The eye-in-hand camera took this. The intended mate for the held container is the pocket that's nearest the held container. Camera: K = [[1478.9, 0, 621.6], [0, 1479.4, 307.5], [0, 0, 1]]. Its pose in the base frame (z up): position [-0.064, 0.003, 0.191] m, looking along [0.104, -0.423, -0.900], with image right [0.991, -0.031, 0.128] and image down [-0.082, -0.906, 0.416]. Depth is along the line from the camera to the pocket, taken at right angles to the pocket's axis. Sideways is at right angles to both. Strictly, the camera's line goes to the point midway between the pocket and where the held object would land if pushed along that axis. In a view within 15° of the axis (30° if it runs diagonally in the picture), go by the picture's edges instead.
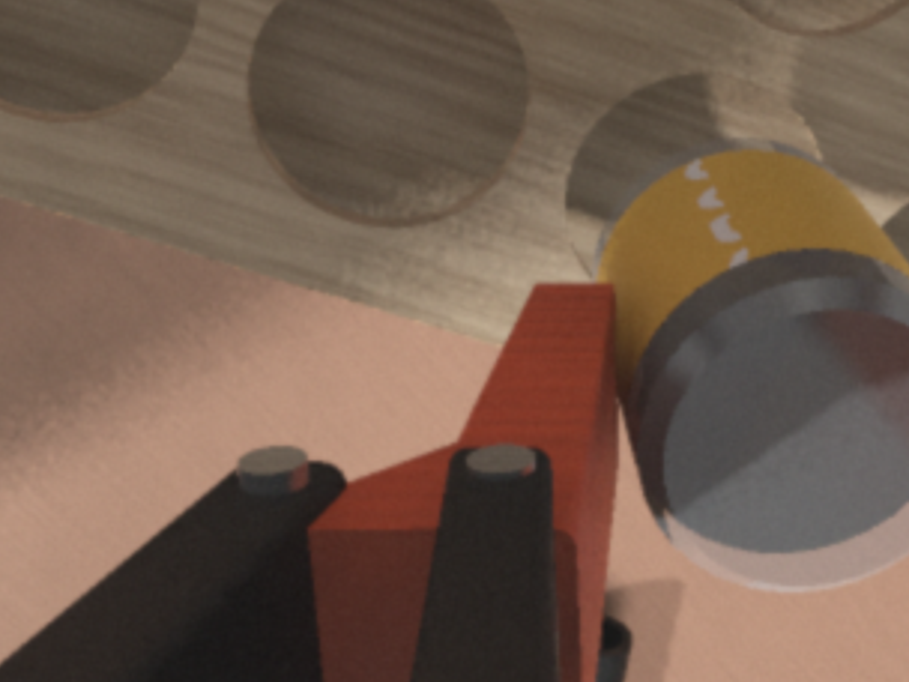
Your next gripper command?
It's lined up and straight, so push it straight in.
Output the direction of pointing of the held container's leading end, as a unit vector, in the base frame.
[0.01, 0.00, -1.00]
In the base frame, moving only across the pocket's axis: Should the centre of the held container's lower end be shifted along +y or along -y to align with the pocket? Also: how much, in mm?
-y, 0.3 mm
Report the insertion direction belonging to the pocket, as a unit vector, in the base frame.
[0.00, 0.00, -1.00]
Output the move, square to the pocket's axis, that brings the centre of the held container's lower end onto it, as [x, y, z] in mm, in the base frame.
[0.0, -0.3, 0.0]
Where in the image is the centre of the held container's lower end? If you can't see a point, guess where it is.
(729, 266)
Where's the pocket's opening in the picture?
(696, 202)
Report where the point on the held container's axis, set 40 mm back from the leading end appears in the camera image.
(816, 445)
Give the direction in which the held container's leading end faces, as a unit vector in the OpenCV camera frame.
[-0.12, -0.41, 0.90]
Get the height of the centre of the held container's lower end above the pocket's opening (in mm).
21.2 mm
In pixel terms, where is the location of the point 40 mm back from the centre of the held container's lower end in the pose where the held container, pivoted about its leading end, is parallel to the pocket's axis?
(819, 447)
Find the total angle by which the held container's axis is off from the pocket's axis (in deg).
0°
